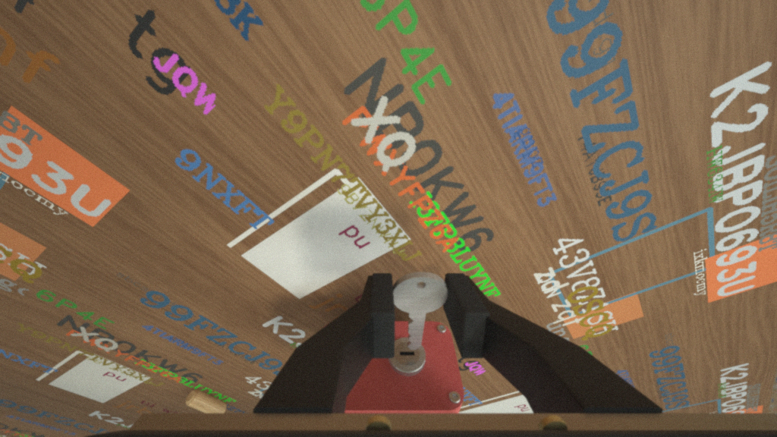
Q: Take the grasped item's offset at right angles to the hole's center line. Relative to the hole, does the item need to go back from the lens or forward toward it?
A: Back from the lens, 0.9 mm.
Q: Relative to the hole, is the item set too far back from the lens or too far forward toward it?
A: Too far forward toward the lens, 0.9 mm.
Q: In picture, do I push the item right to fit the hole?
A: No
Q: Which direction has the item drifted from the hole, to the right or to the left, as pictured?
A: It has drifted to the right.
